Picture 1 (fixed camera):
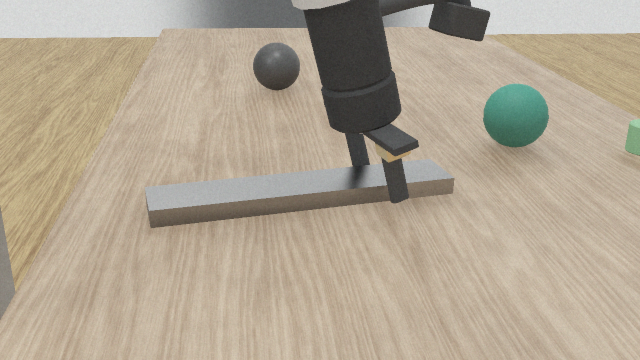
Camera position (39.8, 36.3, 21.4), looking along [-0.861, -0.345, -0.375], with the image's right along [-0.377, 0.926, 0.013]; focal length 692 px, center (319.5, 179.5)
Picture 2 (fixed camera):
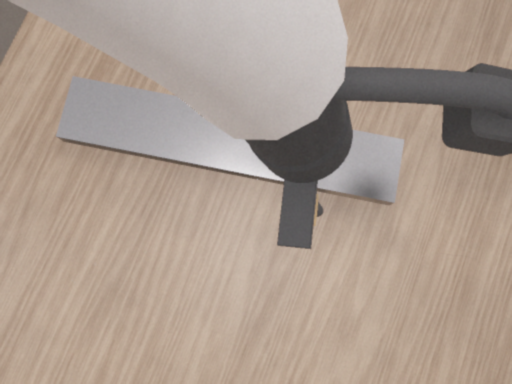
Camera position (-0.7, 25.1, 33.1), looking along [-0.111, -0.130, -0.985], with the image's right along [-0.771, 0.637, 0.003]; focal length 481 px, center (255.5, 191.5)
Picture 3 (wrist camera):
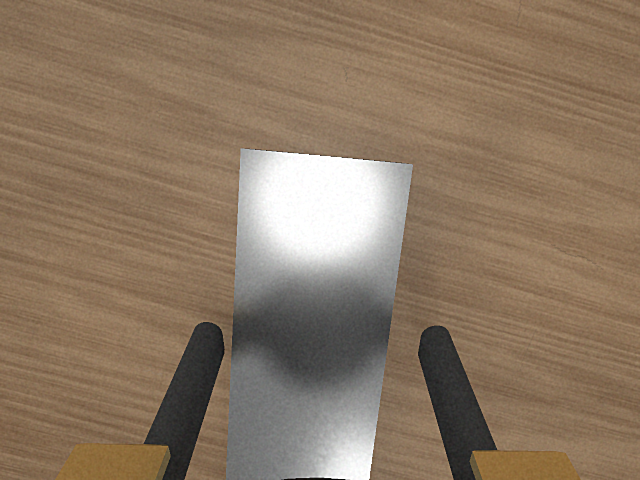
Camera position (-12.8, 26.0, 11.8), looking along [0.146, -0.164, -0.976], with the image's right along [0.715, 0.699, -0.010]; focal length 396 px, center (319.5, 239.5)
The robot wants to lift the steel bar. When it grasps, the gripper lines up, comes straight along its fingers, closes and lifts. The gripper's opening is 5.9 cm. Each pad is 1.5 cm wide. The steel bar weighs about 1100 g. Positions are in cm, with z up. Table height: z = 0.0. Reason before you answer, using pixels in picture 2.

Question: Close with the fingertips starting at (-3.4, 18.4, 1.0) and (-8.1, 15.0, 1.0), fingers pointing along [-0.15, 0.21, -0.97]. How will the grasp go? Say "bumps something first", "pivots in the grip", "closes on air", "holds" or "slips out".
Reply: Open fingertips: (222, 174) and (244, 94)
Their height above the table: 1.0 cm
Way in: clear.
The fingers overlap it by 0.6 cm from their tips.
Width at the pads: 4.4 cm
Once gripped, the pads press on it head-on.
Weight: about 1100 g
Center of mass: (230, 140)
The pads can hold that.
Answer: holds
